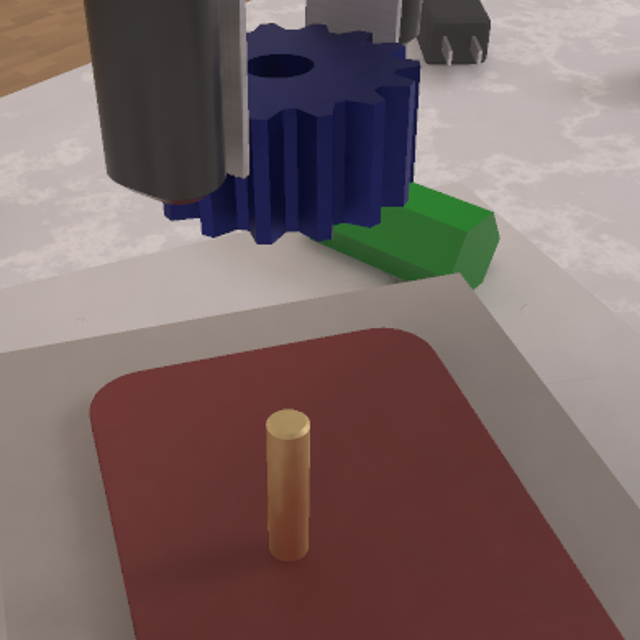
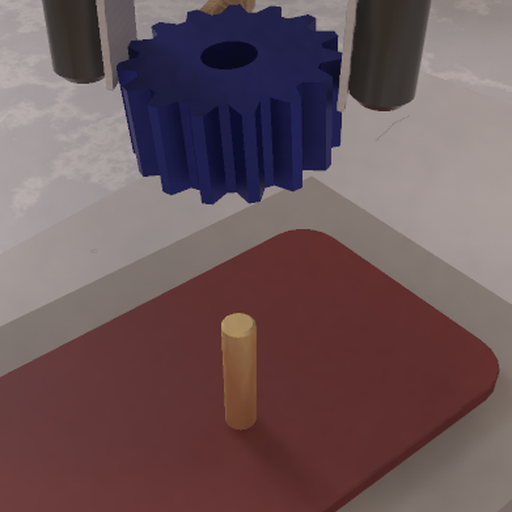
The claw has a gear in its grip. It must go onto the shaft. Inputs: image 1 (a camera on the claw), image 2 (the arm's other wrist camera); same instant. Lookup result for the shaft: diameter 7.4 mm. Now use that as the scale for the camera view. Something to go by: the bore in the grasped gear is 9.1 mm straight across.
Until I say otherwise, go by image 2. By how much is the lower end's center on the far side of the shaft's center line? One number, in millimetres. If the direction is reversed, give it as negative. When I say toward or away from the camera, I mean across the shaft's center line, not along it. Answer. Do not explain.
-1
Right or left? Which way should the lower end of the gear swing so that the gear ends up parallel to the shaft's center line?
Left
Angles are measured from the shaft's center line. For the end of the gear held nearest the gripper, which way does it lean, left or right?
left
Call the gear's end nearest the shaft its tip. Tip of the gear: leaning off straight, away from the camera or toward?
Away
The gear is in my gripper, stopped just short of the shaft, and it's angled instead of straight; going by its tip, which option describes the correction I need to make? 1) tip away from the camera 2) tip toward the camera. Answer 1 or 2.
2
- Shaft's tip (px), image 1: [288, 421]
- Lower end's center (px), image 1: [281, 181]
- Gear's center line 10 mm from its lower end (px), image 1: [279, 109]
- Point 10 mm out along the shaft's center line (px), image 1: [288, 375]
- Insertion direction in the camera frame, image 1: [0.01, 0.75, 0.66]
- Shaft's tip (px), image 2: [238, 322]
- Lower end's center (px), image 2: [236, 140]
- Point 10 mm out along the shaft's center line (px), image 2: [237, 287]
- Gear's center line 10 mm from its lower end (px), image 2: [231, 87]
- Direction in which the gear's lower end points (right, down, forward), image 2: [0.08, 0.69, 0.72]
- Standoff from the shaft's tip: 44 mm
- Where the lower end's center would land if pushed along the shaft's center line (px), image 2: [240, 325]
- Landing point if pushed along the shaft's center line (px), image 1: [283, 422]
